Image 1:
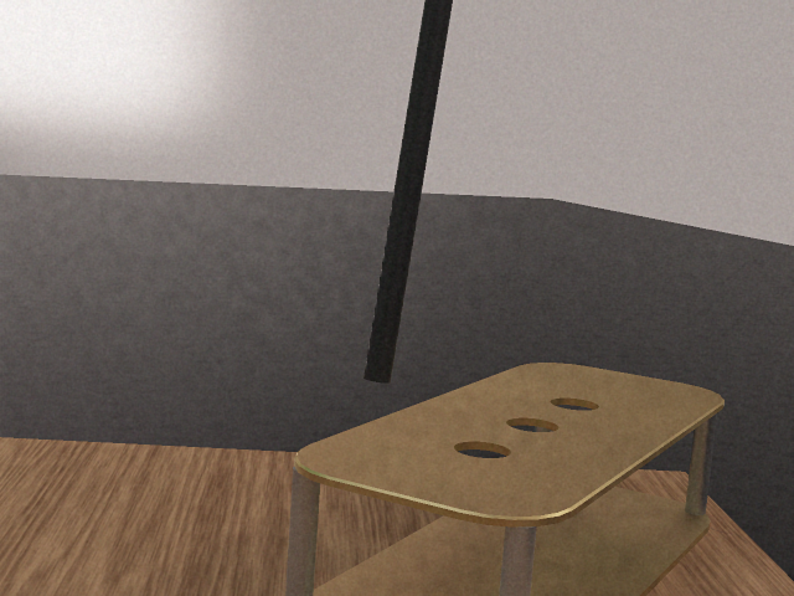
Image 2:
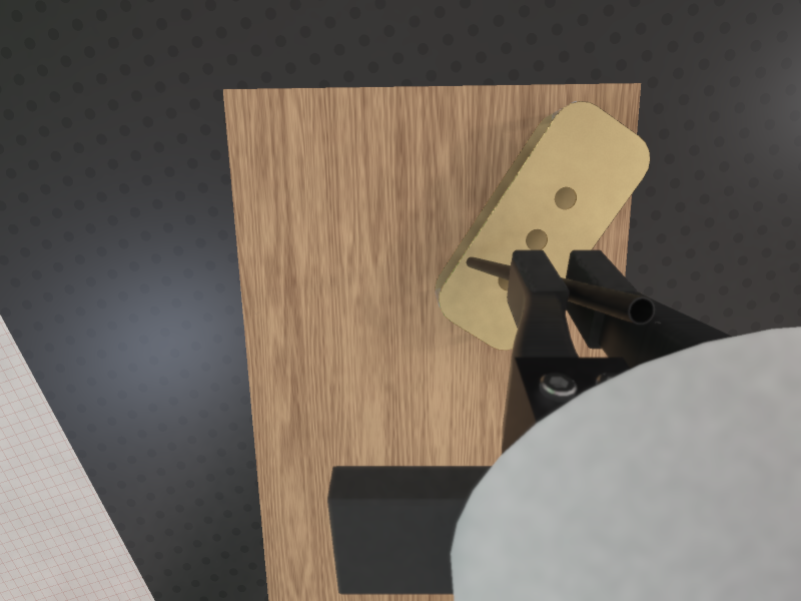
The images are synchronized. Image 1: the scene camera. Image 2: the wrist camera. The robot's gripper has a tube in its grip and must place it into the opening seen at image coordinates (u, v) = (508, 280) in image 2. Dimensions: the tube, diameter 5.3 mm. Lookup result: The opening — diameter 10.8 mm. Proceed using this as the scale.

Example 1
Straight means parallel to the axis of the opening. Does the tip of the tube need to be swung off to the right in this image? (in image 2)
Yes.

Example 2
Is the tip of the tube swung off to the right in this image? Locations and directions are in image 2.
No.

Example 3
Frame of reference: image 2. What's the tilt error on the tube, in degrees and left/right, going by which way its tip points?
5.4° left

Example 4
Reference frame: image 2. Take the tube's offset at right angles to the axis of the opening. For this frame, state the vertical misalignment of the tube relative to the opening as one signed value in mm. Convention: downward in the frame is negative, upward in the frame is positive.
+10 mm

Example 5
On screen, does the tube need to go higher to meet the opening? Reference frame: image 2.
No

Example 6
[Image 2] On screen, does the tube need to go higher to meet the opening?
No

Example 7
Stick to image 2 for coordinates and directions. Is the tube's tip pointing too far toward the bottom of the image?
Yes

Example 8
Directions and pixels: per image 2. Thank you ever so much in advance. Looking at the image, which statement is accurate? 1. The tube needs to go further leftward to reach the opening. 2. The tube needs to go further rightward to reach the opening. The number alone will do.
2

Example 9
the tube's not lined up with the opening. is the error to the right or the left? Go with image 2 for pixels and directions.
to the left
